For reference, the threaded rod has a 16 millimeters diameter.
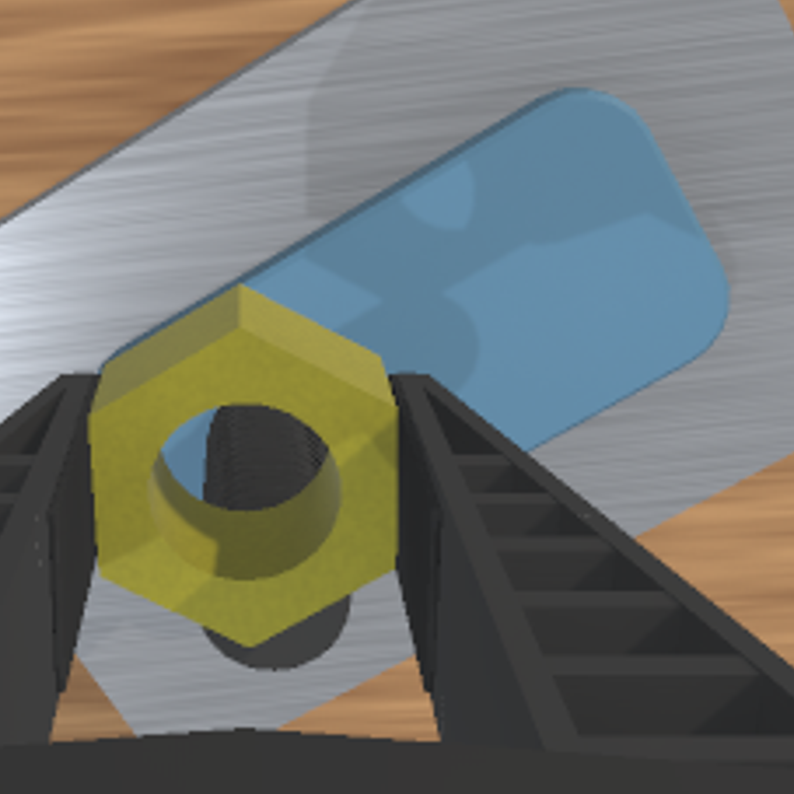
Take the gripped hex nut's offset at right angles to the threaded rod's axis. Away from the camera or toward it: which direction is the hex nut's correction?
Away from the camera.
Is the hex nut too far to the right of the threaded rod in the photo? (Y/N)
N
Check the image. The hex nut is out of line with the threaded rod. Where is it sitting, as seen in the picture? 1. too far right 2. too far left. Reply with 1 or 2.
2
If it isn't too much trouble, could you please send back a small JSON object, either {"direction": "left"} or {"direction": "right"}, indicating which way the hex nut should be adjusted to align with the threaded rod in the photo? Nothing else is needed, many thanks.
{"direction": "right"}
